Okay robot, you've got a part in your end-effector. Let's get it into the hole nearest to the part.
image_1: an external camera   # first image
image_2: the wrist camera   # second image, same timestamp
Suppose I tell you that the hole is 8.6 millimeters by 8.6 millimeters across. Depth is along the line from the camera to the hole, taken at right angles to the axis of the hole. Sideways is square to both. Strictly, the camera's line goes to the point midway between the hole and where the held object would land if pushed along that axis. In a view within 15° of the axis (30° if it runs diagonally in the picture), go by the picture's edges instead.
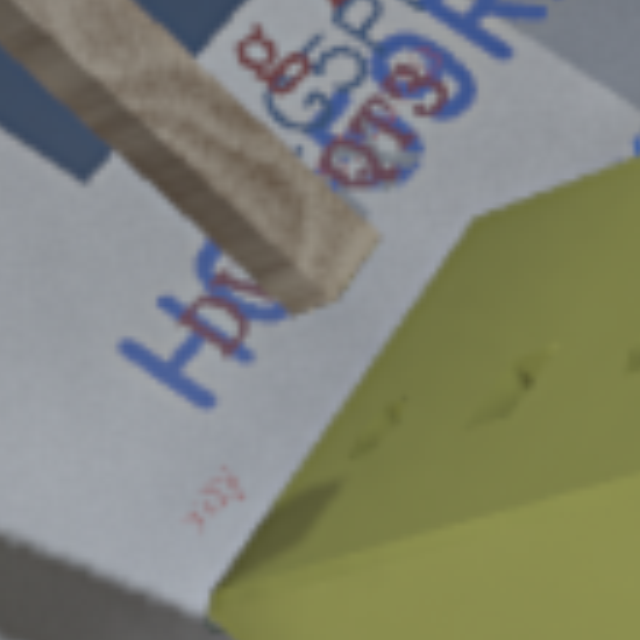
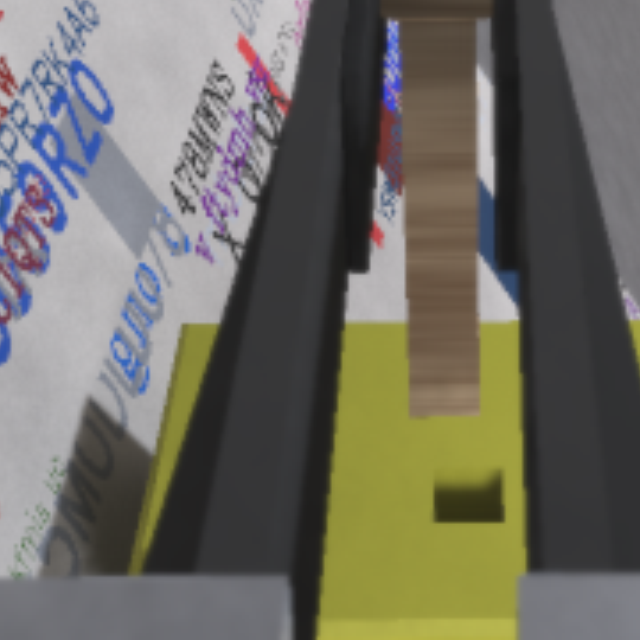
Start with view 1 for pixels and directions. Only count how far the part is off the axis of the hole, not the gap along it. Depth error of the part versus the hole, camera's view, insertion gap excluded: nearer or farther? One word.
farther
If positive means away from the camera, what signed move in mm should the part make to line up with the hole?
-1 mm
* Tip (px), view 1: (339, 278)
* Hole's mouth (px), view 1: (510, 387)
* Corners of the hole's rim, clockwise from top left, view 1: (511, 360), (559, 344), (510, 415), (462, 430)
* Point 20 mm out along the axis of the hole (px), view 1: (355, 241)
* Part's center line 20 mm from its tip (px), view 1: (180, 129)
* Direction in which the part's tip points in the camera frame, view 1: [0.72, 0.63, 0.30]
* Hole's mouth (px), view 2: (468, 495)
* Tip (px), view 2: (445, 393)
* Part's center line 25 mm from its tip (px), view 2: (442, 220)
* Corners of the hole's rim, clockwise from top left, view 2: (433, 468), (503, 467), (504, 522), (432, 523)
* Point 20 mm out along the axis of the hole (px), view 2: (467, 368)
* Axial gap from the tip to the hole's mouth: 18 mm
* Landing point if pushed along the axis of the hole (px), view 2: (447, 511)
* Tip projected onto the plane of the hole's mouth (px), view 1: (482, 412)
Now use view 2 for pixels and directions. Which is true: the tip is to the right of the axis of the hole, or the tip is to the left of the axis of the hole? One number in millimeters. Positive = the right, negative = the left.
-3
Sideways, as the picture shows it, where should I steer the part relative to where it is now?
Further right
